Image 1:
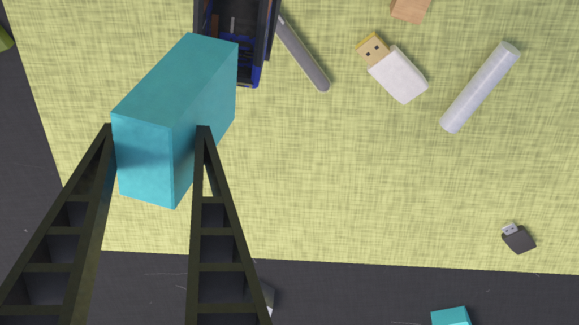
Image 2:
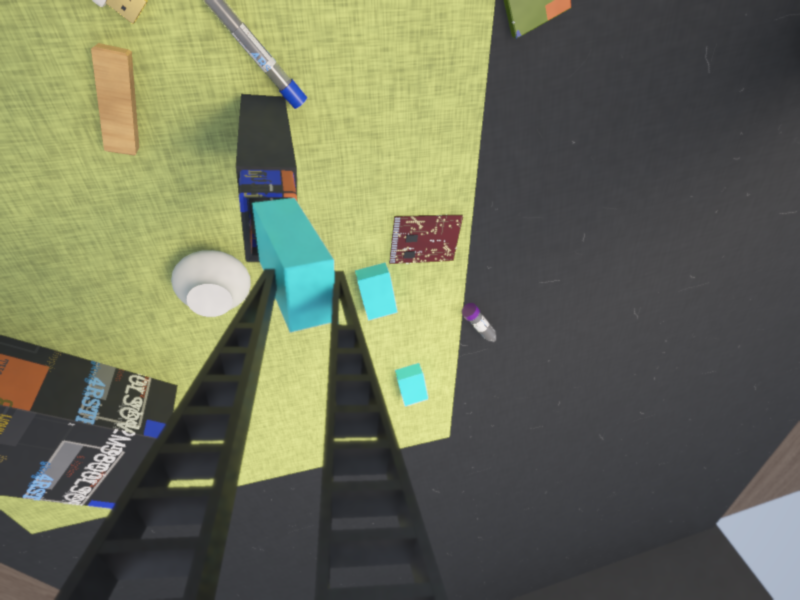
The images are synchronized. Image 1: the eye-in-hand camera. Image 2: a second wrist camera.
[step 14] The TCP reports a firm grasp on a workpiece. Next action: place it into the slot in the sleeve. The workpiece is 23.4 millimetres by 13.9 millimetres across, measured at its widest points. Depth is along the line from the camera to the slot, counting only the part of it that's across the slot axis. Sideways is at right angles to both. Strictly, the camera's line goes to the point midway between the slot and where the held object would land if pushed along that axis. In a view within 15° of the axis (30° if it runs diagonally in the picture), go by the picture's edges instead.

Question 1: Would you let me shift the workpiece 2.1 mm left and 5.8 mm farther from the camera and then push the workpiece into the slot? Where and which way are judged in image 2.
Not yet. Swing the workpiece's rear end 12° left, pivoting on its leading end. Roll it 2° clockwise, as seen from its rear end. Then make that move, and guide it straight in.

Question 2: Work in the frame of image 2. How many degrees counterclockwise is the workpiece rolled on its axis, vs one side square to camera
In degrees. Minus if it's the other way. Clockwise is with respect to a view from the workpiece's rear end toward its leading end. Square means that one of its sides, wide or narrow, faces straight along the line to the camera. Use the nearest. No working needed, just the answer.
-19

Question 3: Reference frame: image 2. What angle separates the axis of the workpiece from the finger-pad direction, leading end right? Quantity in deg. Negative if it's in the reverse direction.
-21
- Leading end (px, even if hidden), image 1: (212, 75)
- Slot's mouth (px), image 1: (227, 39)
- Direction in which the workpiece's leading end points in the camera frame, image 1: [0.28, -0.59, 0.75]
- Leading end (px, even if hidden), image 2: (276, 230)
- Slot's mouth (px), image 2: (270, 229)
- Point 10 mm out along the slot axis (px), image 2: (271, 243)
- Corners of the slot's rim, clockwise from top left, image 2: (246, 199), (290, 199), (291, 256), (251, 257)
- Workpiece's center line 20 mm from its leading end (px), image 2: (292, 260)
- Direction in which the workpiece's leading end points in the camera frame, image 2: [-0.44, -0.59, 0.68]
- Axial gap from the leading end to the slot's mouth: 10.6 mm
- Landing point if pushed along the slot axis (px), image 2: (275, 215)
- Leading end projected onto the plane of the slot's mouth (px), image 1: (219, 56)
